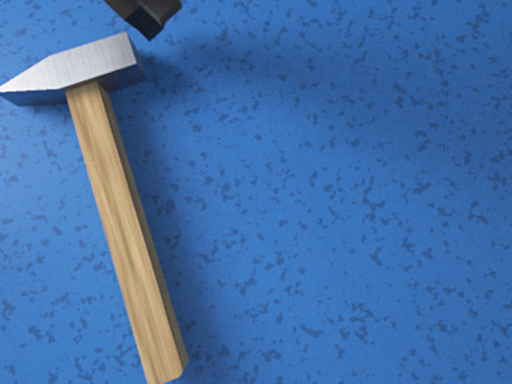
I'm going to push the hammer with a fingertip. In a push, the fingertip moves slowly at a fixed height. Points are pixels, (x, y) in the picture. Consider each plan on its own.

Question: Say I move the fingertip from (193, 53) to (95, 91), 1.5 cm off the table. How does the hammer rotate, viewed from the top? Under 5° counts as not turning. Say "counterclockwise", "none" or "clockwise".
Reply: none

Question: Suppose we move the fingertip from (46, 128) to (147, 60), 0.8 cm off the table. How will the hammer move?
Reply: It slides, and turns counterclockwise by about 40° (seen from above).

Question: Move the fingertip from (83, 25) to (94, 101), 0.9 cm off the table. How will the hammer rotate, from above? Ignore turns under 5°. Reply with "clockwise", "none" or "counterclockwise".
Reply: none

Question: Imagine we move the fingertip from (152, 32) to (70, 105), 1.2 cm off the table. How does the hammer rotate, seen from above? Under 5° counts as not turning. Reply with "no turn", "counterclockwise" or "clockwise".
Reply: counterclockwise

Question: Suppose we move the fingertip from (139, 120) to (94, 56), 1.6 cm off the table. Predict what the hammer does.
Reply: It slides, and turns counterclockwise by about 30° (seen from above).

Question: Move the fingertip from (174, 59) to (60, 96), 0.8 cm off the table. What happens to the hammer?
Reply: It slides, and turns counterclockwise by about 35° (seen from above).
